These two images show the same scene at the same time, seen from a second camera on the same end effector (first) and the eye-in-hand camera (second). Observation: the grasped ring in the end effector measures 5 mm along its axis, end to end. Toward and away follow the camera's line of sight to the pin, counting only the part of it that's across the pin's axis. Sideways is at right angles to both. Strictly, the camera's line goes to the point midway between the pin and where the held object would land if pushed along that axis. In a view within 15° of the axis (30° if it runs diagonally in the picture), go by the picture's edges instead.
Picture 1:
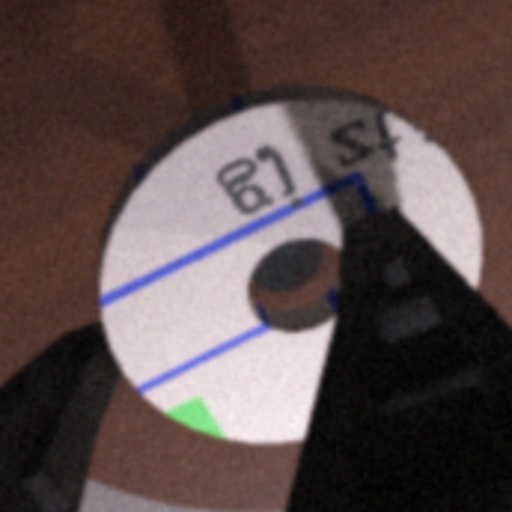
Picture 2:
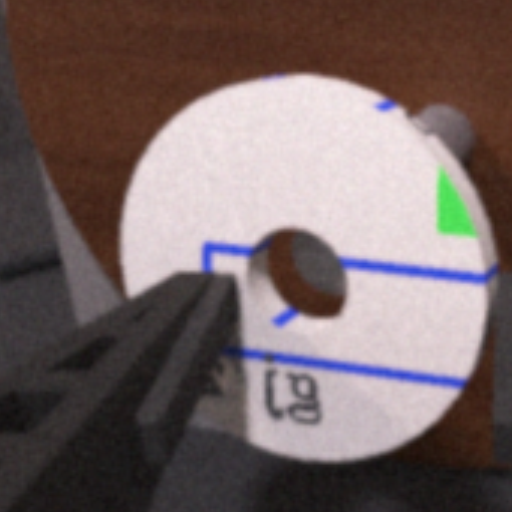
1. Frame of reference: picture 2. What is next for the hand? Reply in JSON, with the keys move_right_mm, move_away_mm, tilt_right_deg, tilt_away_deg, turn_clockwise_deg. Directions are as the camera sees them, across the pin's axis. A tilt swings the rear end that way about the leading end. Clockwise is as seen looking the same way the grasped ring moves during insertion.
{"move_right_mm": 0.4, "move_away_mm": 0.1, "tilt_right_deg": 7, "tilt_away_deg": 7, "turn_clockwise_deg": 0}
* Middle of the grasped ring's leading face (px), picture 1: (290, 265)
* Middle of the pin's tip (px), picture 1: (282, 253)
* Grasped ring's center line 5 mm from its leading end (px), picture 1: (300, 286)
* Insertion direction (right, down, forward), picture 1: [-0.23, -0.39, 0.89]
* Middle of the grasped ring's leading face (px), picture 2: (315, 269)
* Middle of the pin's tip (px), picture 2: (331, 257)
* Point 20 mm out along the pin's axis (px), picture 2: (254, 340)
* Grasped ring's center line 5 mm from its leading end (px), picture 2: (296, 281)
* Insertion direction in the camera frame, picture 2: [0.25, -0.48, 0.84]
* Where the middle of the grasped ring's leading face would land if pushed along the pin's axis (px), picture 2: (329, 255)
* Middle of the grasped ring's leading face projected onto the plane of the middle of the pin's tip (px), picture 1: (285, 254)

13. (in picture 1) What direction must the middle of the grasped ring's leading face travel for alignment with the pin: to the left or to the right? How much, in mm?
0 mm
